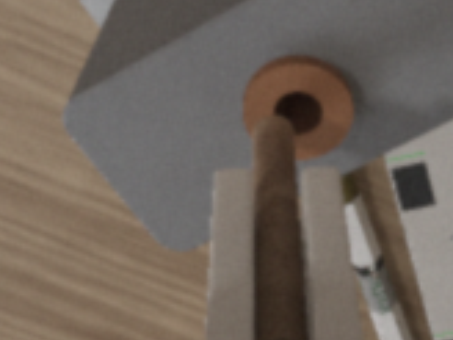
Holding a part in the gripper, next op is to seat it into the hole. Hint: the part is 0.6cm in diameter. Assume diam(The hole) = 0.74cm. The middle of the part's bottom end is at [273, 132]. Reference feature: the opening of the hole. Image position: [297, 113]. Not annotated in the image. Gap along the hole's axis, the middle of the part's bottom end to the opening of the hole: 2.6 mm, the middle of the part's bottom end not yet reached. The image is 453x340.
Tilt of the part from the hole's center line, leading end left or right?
Left

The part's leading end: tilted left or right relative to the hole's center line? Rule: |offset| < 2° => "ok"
Left

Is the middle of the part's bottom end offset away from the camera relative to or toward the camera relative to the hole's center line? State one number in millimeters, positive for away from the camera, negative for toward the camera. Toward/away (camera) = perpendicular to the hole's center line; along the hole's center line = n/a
2

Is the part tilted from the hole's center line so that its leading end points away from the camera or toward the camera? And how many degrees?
1.9° toward

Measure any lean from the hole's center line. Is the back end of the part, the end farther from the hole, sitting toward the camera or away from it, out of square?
Away from it

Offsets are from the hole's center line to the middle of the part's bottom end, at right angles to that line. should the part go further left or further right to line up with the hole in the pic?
further right

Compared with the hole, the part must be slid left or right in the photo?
Right
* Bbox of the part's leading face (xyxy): [253, 115, 293, 149]
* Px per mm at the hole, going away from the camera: 5.9
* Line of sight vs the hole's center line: 30.8°
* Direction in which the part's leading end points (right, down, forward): [-0.04, -0.44, 0.90]
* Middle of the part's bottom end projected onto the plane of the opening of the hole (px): [273, 122]
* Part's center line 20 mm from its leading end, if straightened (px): [268, 216]
